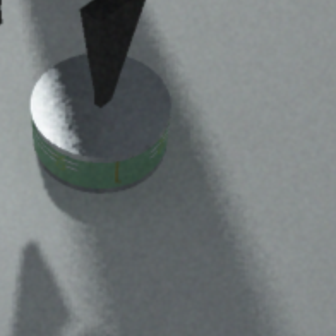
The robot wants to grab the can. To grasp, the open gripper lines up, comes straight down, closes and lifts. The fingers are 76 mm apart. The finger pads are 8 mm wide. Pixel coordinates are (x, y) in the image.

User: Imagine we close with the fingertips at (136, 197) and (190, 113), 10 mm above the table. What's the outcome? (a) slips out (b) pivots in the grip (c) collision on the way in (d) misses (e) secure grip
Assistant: a
